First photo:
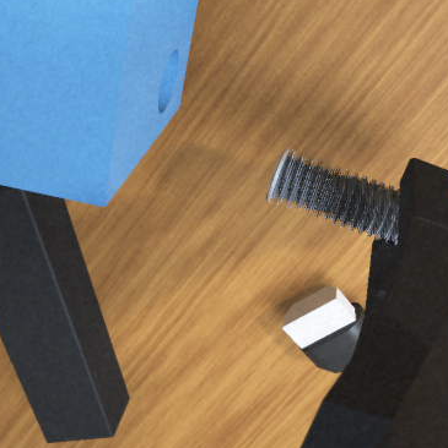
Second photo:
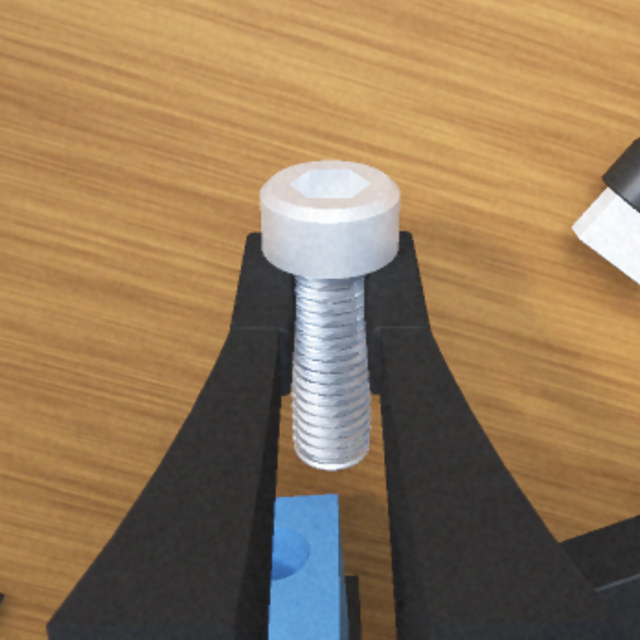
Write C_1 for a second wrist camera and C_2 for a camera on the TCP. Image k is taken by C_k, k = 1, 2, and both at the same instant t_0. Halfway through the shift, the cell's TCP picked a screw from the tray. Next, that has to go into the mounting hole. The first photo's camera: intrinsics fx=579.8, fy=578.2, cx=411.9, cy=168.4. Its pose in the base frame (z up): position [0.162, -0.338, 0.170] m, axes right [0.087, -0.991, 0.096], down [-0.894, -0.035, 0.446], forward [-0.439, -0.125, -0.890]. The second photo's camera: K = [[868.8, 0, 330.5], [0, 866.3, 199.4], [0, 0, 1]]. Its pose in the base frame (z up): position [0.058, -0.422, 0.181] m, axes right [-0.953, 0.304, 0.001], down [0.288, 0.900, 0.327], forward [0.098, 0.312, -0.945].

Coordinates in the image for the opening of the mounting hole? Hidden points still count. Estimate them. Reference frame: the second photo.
(272, 553)
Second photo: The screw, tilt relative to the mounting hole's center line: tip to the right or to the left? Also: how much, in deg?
3° left
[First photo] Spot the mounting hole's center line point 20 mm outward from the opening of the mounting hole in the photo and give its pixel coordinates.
(248, 102)
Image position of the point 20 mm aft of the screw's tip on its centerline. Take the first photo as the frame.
(346, 199)
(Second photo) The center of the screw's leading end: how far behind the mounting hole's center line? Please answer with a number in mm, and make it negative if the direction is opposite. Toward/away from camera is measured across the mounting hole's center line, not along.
-7.3
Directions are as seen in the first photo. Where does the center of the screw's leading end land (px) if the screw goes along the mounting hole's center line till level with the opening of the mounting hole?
(153, 144)
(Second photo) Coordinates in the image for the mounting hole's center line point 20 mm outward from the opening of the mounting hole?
(263, 477)
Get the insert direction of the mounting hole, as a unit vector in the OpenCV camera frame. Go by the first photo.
[-0.94, -0.24, -0.22]
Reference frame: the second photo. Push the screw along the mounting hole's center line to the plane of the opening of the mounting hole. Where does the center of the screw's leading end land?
(342, 568)
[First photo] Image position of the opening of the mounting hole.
(168, 81)
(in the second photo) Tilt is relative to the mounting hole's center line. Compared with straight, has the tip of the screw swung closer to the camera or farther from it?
farther
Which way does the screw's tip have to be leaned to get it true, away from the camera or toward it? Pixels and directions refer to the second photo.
Toward
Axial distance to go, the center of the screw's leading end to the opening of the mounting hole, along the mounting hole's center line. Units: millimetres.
31.2 mm
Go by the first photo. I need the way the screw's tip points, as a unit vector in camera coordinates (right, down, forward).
[-0.93, -0.34, -0.16]
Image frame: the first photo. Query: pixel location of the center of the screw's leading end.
(275, 173)
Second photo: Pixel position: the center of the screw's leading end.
(331, 445)
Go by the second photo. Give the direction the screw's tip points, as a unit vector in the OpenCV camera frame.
[0.01, 0.91, 0.42]
